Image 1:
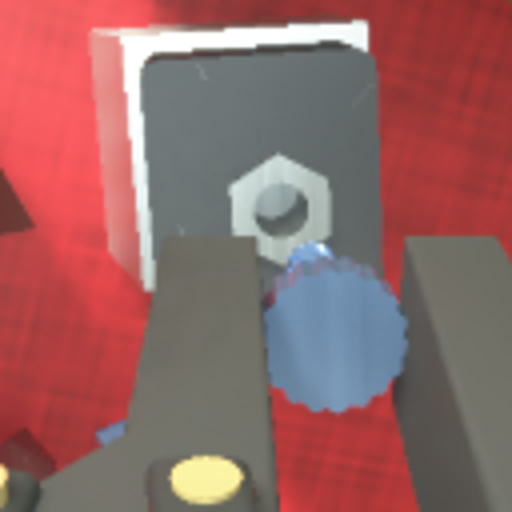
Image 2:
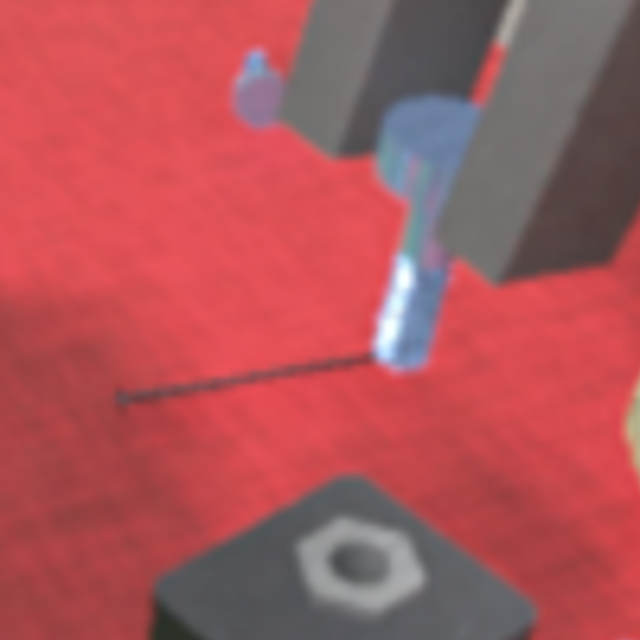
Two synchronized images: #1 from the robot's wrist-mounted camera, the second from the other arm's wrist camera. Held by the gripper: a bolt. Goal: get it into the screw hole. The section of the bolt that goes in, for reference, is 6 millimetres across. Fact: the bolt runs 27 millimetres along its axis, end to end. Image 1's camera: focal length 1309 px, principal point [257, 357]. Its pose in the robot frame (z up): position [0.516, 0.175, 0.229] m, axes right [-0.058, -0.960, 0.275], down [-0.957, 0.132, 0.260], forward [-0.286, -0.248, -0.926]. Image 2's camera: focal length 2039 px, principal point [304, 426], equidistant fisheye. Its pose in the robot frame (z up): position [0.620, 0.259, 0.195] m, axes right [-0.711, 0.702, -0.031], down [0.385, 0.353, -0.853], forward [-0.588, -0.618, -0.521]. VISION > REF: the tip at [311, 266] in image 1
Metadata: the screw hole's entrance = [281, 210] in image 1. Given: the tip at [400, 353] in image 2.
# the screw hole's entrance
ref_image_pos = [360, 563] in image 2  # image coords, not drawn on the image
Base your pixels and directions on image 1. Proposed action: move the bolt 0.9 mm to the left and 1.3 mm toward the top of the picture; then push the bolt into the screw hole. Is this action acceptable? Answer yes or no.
No. Swing the bolt's rear end 2° to the right and 3° toward the top of the picture, pivoting on its tip. Then make that move, and push it straight in.
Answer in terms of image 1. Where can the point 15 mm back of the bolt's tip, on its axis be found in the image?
[322, 304]
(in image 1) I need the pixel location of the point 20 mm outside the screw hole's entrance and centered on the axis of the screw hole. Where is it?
[295, 239]
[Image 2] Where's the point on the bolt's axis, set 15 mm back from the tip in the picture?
[430, 238]
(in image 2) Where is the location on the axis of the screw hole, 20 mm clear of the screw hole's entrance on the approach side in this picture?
[384, 430]
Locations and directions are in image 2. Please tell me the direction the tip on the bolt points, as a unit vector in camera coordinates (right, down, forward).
[-0.17, 0.76, 0.63]
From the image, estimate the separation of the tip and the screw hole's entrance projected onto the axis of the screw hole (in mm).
29.3 mm
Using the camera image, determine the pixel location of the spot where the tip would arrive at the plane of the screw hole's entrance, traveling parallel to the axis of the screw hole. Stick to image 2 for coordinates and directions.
[363, 554]
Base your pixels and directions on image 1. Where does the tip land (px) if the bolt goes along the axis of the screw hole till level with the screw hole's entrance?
[287, 220]
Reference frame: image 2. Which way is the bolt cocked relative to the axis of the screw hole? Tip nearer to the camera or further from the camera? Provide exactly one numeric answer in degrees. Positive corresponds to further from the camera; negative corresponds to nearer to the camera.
-1
